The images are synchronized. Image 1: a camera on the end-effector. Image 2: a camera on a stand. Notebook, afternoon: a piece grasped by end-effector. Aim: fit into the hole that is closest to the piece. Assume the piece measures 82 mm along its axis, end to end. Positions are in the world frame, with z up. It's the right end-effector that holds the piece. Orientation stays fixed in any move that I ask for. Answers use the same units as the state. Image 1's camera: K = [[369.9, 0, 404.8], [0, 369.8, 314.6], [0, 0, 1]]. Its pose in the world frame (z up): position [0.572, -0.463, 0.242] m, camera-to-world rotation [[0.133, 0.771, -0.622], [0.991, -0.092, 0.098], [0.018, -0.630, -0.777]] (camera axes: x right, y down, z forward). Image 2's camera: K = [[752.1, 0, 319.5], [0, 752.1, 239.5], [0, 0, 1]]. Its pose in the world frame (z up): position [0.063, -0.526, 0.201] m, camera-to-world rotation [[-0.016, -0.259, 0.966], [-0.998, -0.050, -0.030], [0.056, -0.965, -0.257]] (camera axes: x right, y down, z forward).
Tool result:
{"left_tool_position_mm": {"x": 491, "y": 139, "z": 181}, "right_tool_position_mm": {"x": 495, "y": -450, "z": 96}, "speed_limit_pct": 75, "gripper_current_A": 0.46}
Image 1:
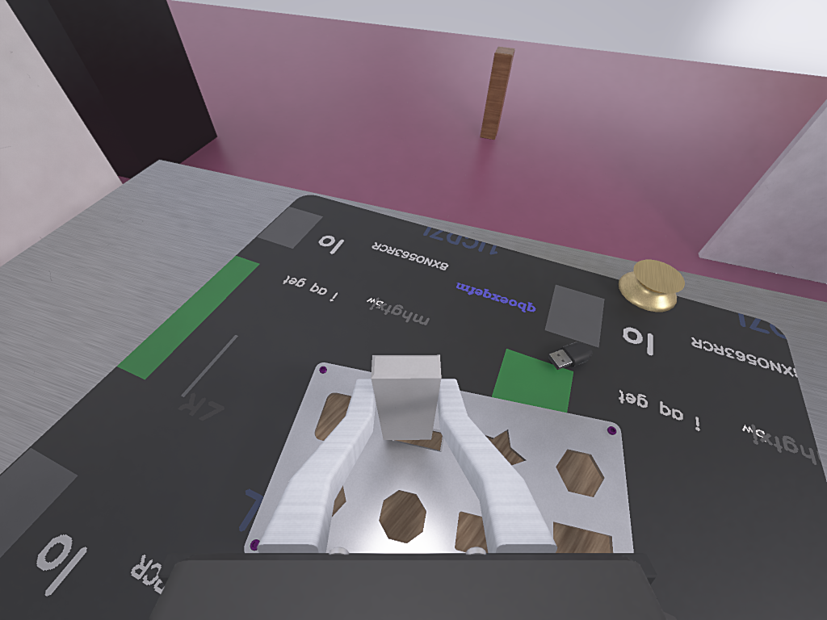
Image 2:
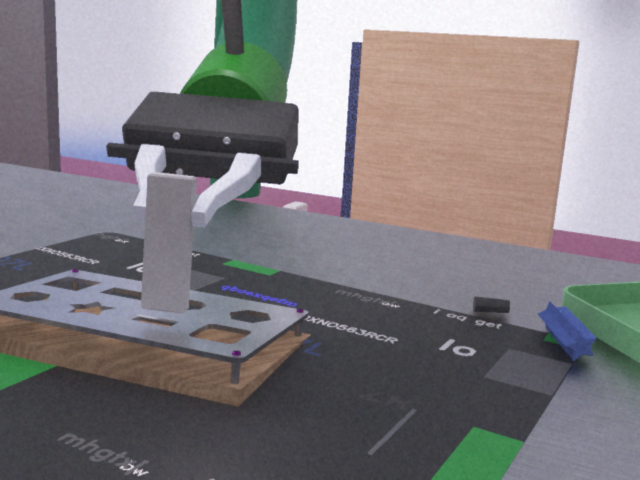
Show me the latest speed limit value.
75%

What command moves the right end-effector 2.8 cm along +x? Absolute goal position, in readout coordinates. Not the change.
{"x": 523, "y": -450, "z": 96}
